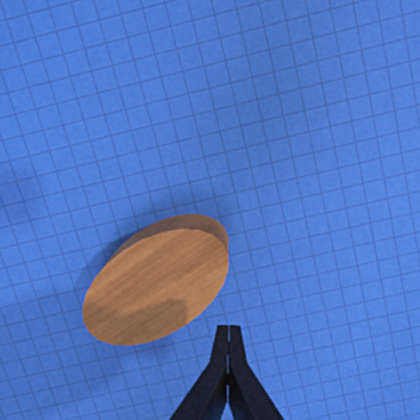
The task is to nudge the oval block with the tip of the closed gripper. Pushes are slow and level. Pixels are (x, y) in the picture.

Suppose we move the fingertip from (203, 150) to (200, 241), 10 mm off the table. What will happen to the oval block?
It slides, and turns clockwise by about 15° (seen from above).
